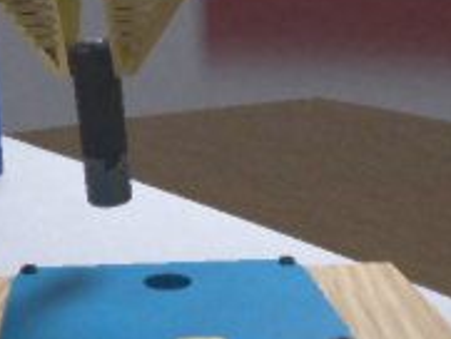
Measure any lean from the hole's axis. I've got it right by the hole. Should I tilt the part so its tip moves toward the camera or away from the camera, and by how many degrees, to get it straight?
Tip toward the camera, 9°

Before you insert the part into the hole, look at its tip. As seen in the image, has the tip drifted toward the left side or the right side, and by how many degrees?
The right side, 3 degrees

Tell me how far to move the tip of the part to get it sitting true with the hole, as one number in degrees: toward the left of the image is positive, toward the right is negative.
3°

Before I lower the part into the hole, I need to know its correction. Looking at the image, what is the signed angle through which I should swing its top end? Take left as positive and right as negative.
-3°

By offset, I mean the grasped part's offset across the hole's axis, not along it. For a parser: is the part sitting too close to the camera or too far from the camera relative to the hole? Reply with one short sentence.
It is too far from the camera.

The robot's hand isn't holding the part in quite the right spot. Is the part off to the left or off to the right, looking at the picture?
It's off to the left.

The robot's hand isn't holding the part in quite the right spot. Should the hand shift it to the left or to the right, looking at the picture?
It should shift it to the right.

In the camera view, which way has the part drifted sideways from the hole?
To the left
